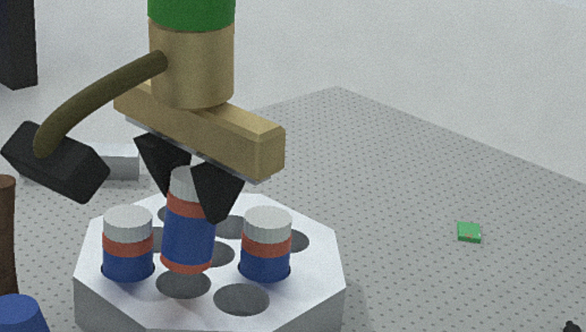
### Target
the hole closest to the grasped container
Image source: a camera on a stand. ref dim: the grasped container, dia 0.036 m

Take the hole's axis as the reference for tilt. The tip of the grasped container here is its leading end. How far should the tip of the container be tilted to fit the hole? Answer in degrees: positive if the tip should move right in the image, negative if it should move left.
+5°
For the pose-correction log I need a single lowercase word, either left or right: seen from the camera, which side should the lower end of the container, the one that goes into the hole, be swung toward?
right
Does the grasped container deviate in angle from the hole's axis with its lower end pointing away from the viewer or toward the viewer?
Toward
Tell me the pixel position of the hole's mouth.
[183, 283]
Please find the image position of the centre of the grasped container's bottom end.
[185, 262]
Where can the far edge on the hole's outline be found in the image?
[183, 268]
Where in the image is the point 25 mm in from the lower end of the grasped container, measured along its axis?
[189, 230]
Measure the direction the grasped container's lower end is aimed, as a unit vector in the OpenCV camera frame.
[-0.14, 0.93, 0.35]
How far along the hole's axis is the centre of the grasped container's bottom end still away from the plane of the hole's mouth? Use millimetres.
17.5 mm
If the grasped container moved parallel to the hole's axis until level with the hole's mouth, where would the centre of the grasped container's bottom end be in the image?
[184, 284]
